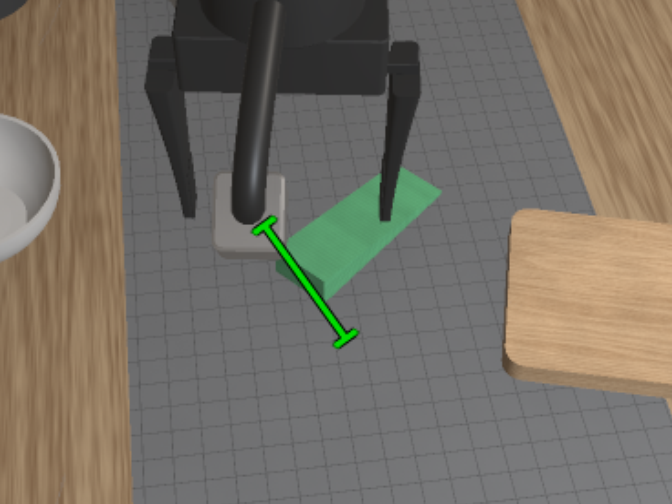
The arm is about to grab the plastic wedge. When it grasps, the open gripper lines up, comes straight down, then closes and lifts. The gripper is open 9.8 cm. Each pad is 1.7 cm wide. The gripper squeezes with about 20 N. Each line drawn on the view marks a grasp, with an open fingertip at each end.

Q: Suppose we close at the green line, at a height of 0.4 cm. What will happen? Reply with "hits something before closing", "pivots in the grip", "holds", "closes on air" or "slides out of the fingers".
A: holds
